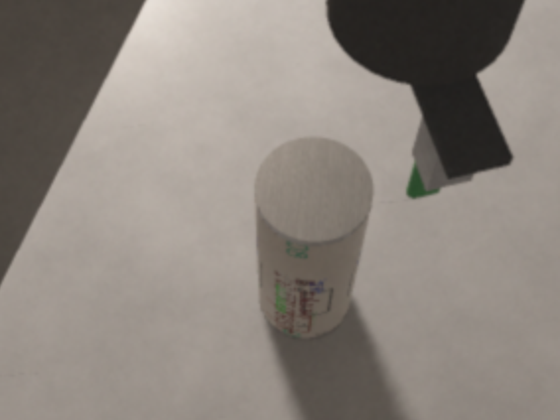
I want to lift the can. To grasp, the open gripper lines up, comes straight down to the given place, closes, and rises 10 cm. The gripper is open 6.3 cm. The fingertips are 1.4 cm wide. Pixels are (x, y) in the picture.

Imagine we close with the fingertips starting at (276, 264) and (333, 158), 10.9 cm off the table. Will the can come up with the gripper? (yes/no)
yes
